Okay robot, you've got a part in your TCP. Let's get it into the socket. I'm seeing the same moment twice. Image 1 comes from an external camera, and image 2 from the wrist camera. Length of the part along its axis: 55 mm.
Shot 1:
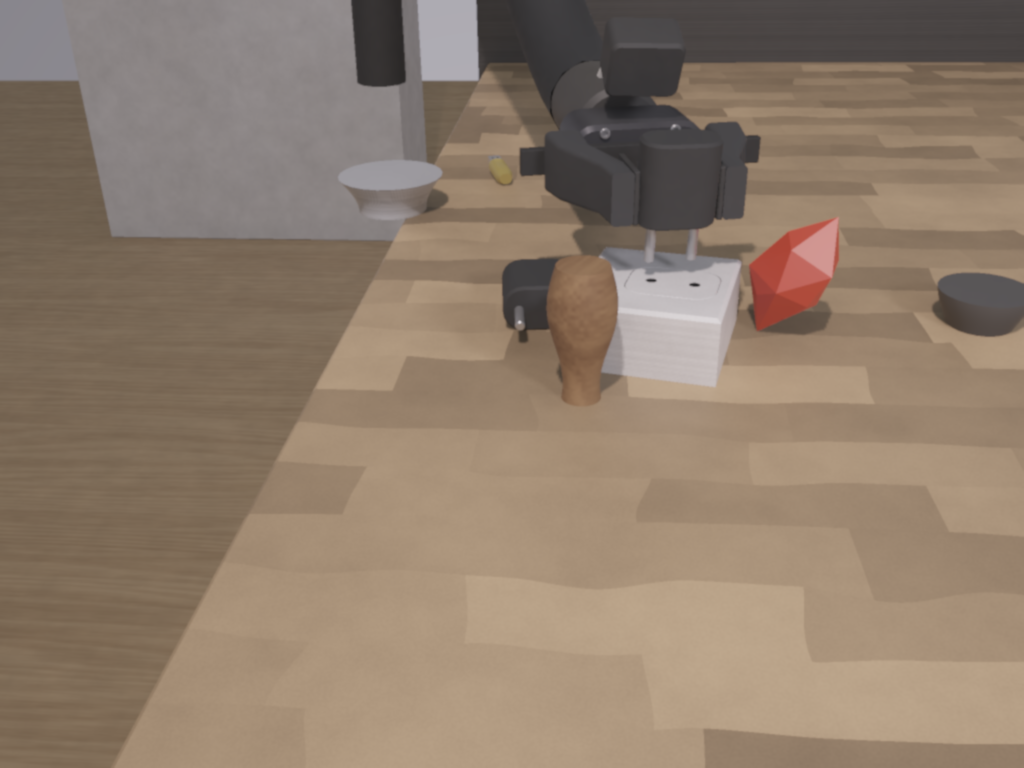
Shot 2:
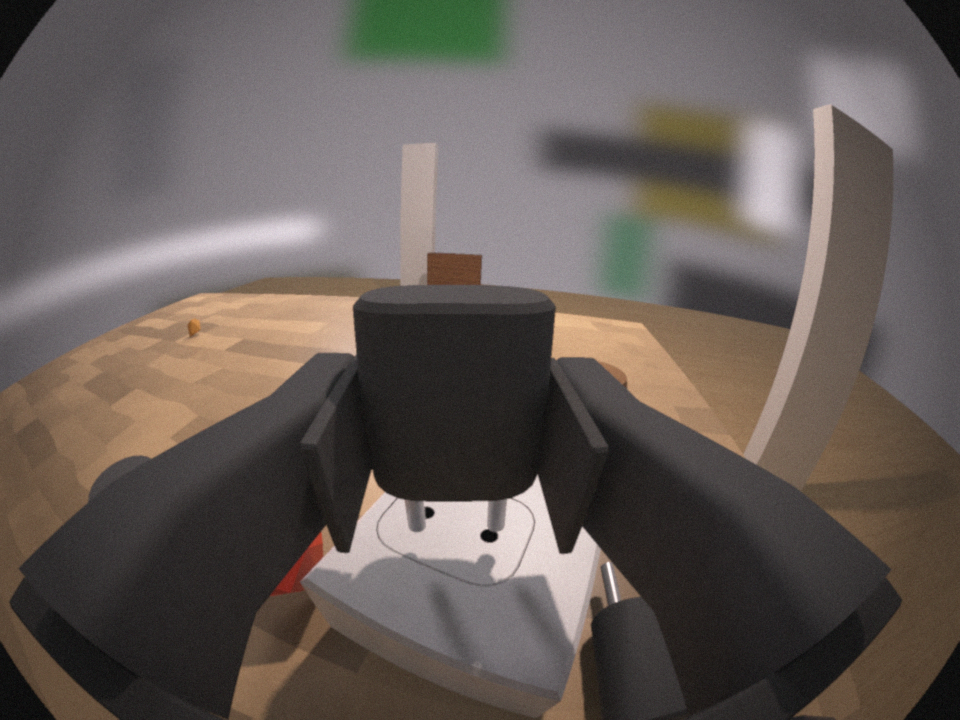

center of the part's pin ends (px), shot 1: (669, 260)
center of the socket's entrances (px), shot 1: (672, 282)
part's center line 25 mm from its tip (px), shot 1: (674, 206)
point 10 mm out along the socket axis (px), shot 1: (674, 261)
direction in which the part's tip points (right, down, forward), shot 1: [-0.01, 0.85, 0.52]
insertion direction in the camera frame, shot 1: [0.02, 0.88, 0.47]
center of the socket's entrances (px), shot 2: (456, 524)
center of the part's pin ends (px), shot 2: (456, 527)
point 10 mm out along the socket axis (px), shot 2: (456, 500)
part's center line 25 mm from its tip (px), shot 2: (454, 444)
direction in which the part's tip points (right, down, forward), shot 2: [-0.02, 0.94, 0.34]
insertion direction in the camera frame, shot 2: [-0.05, 0.91, 0.40]
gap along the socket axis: 7.7 mm
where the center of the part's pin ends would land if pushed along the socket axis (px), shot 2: (456, 545)
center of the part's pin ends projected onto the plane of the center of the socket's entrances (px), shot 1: (668, 276)
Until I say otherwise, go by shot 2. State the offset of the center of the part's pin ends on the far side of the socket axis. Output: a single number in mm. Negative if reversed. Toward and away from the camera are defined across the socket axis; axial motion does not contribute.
-7.2
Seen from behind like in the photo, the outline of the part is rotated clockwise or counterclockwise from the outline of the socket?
counterclockwise
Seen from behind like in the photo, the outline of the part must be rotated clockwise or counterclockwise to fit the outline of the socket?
clockwise
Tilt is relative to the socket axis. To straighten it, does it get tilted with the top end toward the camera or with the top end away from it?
Top toward
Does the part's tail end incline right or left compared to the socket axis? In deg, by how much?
1 deg left
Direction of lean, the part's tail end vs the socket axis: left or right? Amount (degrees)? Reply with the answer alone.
1 deg left
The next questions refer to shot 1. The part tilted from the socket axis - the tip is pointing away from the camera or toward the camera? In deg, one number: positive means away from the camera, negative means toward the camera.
3
